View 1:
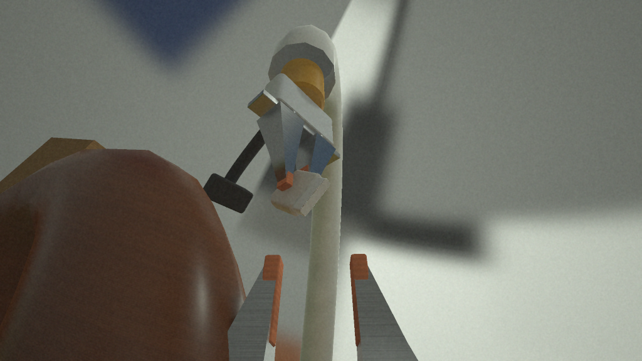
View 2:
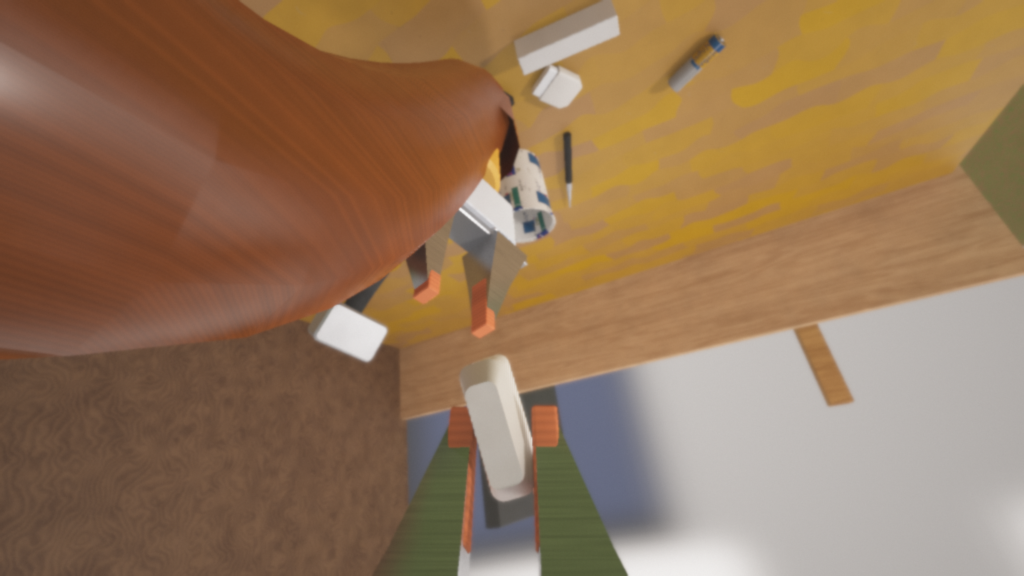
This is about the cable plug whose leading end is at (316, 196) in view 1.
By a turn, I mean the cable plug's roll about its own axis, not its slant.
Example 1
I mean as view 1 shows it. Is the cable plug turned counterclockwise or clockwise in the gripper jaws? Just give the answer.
Clockwise
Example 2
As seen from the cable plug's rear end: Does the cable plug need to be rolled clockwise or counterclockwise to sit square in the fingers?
Clockwise
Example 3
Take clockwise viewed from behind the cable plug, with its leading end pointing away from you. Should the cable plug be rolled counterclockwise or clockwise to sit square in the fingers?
Clockwise
